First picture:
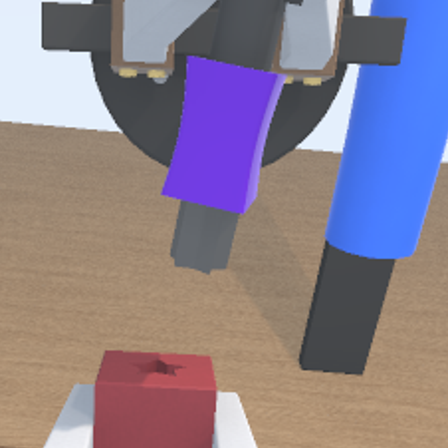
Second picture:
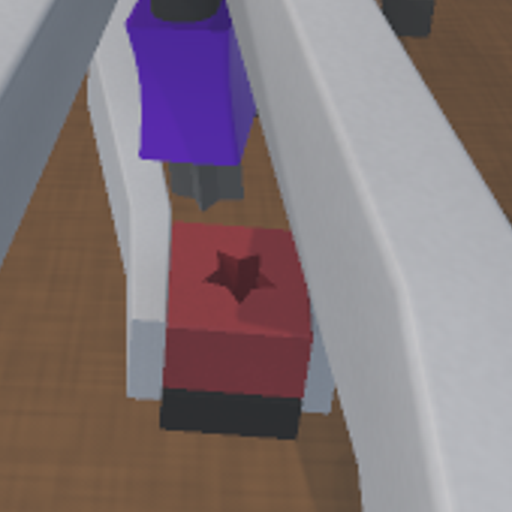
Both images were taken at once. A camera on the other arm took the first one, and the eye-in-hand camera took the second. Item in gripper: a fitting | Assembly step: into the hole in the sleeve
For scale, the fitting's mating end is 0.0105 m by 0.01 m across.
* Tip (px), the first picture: (195, 265)
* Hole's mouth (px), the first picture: (157, 367)
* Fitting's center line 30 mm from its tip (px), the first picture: (237, 79)
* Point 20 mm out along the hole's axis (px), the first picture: (163, 256)
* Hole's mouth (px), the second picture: (239, 274)
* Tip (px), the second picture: (209, 189)
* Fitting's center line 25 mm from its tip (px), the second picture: (197, 36)
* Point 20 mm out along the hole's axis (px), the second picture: (251, 173)
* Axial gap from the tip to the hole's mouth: 18 mm
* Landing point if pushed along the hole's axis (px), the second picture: (200, 283)
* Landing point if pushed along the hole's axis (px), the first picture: (188, 365)

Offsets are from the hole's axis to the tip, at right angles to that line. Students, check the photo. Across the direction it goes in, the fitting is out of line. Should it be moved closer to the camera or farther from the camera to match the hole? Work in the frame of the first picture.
Closer

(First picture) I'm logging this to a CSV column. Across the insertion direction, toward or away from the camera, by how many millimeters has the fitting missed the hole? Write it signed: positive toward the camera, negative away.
-2

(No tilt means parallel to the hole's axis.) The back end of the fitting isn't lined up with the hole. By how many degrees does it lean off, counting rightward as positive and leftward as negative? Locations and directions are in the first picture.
+8°

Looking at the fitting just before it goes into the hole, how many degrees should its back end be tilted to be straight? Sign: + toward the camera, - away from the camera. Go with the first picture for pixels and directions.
-5°

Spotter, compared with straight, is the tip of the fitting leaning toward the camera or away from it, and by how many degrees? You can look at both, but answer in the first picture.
Away from the camera, 5°

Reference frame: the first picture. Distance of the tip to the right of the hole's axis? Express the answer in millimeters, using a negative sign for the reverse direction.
+6

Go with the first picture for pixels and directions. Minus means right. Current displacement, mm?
-6 mm

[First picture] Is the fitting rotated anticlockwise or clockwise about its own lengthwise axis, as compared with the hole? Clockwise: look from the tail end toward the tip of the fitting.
Clockwise
